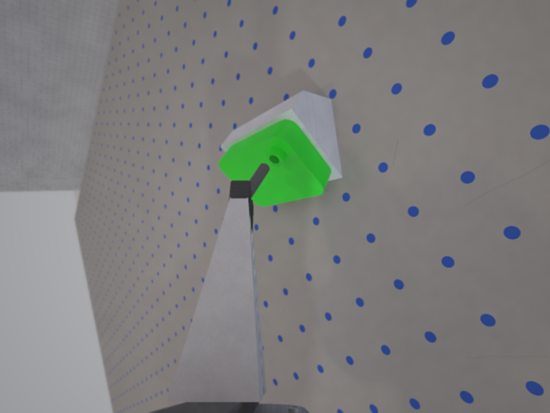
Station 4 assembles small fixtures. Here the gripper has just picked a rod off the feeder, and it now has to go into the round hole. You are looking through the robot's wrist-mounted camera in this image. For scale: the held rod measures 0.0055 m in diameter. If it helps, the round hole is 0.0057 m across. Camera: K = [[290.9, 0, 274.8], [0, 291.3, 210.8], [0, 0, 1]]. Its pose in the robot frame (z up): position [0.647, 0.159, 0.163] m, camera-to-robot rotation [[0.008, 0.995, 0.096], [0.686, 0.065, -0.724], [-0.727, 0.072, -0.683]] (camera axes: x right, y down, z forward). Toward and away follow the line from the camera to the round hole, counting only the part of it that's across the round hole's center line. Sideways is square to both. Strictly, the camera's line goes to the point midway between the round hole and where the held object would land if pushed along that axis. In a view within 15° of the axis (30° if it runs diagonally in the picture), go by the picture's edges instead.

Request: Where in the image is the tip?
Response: (265, 165)
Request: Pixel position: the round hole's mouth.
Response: (274, 159)
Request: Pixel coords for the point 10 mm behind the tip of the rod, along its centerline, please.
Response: (256, 180)
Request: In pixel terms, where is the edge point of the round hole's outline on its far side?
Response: (272, 162)
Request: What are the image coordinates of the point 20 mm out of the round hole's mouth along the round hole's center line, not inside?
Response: (256, 188)
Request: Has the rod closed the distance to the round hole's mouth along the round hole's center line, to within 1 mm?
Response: No
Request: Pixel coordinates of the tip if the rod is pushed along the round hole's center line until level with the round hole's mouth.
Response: (270, 158)
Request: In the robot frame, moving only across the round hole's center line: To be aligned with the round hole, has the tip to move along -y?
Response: No
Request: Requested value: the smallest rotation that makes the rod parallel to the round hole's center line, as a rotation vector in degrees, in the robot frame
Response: [-2, 0, 2]
